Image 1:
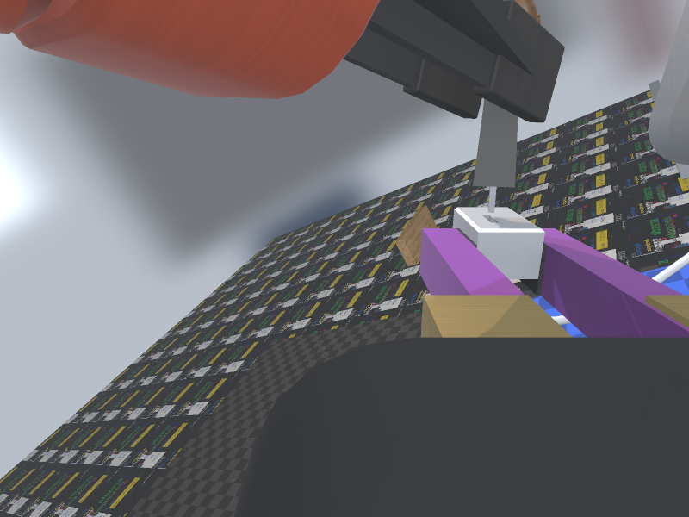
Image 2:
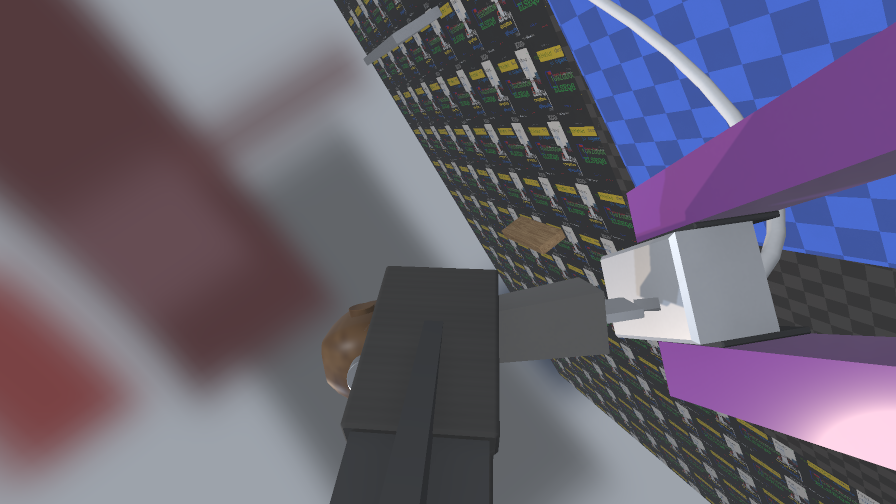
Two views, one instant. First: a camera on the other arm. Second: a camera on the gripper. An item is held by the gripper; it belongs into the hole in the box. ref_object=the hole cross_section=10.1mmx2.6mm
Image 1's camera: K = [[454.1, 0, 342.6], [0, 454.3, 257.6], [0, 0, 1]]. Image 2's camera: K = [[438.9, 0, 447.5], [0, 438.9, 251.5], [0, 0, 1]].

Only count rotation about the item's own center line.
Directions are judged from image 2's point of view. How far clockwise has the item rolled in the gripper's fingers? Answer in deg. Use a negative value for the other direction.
-31
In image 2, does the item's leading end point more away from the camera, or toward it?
away
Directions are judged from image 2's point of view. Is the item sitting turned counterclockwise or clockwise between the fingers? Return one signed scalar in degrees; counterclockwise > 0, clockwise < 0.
31
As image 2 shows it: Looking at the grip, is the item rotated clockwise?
no
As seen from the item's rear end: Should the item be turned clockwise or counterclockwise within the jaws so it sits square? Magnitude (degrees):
clockwise, 31 degrees
